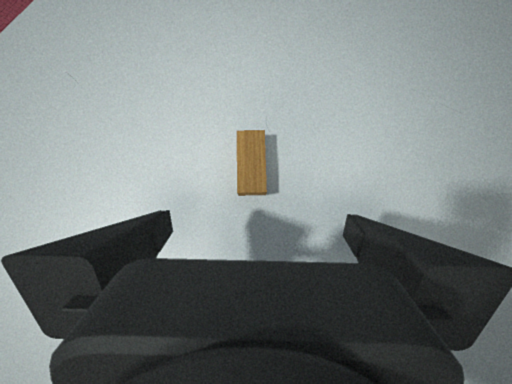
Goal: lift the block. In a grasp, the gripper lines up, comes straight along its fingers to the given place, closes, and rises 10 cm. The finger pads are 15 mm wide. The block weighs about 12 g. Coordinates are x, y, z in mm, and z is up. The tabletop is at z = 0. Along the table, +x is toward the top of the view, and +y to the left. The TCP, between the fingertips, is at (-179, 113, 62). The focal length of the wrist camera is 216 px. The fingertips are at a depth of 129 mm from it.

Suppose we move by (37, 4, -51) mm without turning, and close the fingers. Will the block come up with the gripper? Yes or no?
Yes

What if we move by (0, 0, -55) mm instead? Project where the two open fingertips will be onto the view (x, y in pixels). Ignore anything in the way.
(196, 224) and (318, 227)

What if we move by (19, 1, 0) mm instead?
(172, 189) and (340, 193)
